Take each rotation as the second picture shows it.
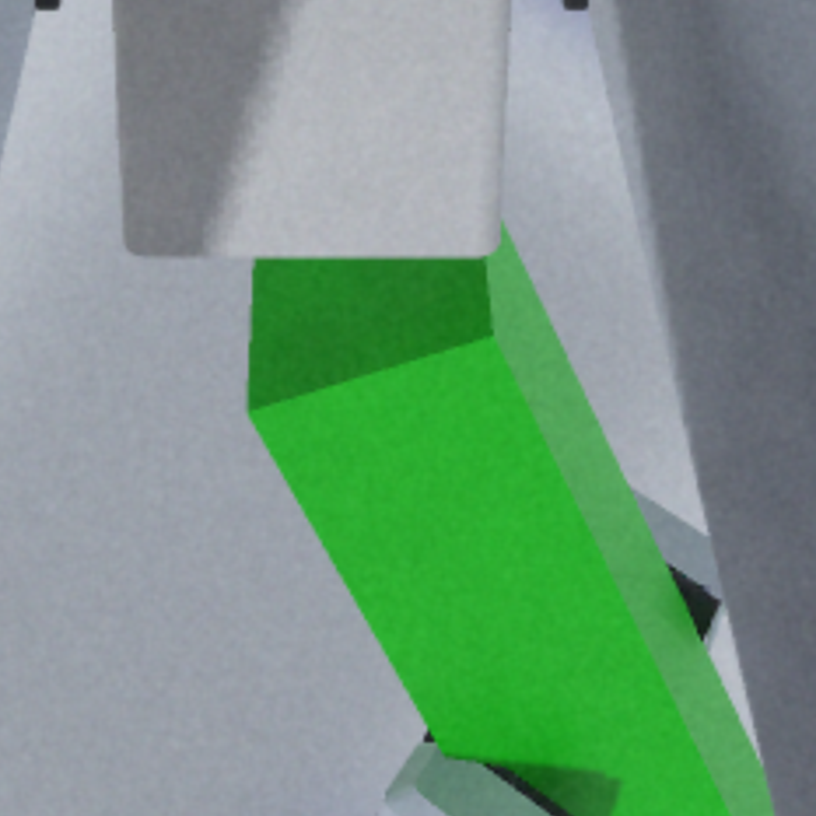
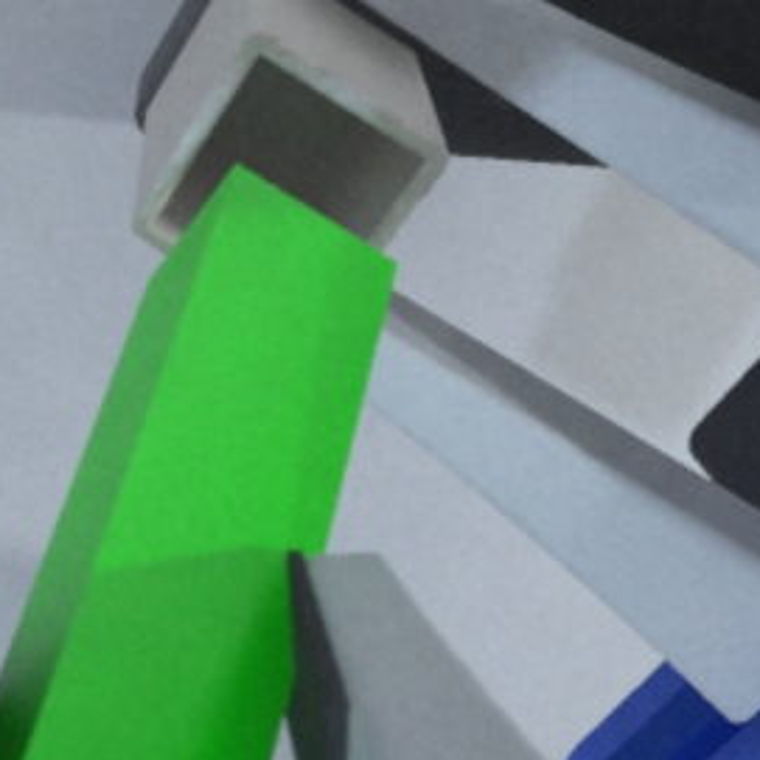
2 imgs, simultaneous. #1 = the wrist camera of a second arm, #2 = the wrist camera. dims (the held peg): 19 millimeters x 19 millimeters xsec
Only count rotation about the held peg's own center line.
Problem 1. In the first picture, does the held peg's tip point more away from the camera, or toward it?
toward
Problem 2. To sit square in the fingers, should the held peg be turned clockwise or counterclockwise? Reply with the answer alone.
counterclockwise
